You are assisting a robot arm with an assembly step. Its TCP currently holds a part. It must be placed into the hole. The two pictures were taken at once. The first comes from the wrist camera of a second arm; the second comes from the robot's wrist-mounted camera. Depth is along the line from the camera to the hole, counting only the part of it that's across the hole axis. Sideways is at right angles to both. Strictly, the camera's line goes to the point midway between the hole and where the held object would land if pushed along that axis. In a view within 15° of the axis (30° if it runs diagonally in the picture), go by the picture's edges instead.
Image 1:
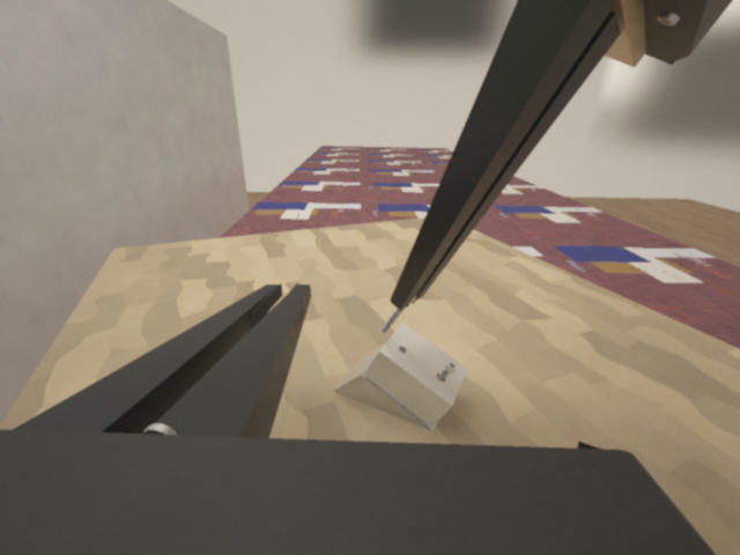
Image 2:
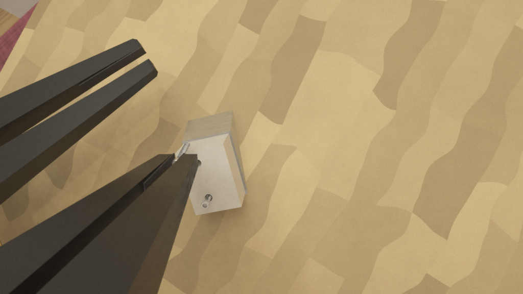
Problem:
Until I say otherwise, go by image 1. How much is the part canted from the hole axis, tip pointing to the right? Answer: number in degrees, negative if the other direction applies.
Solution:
-5
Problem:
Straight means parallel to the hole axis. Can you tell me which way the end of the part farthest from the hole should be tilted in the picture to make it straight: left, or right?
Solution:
Left
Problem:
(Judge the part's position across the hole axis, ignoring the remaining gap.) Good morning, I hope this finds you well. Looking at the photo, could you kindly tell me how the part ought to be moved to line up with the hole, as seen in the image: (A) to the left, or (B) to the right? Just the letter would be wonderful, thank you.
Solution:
B
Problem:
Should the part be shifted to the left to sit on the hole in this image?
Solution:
No
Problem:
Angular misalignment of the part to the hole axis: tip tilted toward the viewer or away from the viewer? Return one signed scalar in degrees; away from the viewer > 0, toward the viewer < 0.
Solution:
-3
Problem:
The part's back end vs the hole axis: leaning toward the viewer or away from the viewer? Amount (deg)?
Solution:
3 deg away
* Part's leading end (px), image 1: [382, 331]
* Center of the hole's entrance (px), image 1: [403, 349]
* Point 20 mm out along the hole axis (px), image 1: [424, 319]
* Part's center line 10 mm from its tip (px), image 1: [394, 316]
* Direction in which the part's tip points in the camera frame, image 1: [-0.47, 0.71, 0.53]
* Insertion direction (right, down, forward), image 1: [-0.39, 0.74, 0.55]
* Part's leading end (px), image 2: [187, 144]
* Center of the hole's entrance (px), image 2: [197, 163]
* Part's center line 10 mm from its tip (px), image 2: [183, 152]
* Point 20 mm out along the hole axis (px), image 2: [187, 178]
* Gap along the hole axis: 2.6 mm
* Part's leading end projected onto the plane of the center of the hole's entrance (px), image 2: [188, 142]
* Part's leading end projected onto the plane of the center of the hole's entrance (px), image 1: [380, 334]
